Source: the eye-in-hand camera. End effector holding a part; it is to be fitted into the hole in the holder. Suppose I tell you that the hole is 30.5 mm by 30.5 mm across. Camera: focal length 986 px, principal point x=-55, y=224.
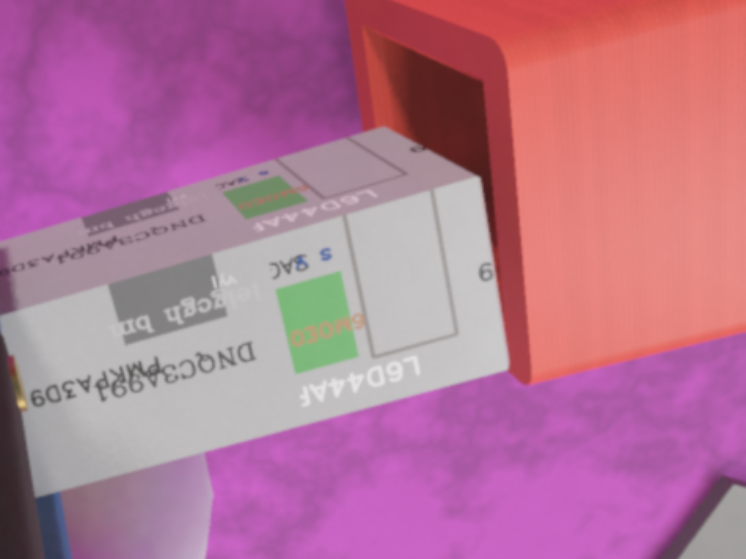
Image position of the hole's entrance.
x=428, y=168
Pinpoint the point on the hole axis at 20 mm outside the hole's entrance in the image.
x=283, y=207
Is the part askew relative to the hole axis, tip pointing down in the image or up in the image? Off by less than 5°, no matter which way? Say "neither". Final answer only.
neither
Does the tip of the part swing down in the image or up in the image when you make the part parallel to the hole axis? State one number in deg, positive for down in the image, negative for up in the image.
+1
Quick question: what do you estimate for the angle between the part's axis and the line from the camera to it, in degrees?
70
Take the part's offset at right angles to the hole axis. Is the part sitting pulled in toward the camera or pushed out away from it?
Pulled in toward the camera, 16.7 mm.
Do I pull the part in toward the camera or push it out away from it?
Push it out away from the camera, 16.7 mm.
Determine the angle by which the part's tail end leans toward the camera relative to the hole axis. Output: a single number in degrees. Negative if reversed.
-1
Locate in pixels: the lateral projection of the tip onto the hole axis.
x=378, y=182
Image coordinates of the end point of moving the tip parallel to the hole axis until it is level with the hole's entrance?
x=503, y=223
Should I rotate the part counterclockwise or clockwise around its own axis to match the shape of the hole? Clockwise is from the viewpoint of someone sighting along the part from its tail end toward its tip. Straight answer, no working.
Clockwise
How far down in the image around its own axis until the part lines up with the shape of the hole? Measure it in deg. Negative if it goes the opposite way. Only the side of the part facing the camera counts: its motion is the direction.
+4
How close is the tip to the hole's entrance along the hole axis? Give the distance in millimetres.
6.8 mm
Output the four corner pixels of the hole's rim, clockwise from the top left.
x=369, y=39, x=475, y=91, x=496, y=315, x=393, y=226
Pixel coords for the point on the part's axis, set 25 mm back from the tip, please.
x=240, y=297
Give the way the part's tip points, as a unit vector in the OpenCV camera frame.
[0.95, -0.29, -0.10]
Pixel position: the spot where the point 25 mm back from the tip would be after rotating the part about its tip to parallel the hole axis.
x=239, y=292
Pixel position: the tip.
x=446, y=239
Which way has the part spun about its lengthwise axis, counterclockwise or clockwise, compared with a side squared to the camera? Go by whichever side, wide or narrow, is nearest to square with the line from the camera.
Clockwise
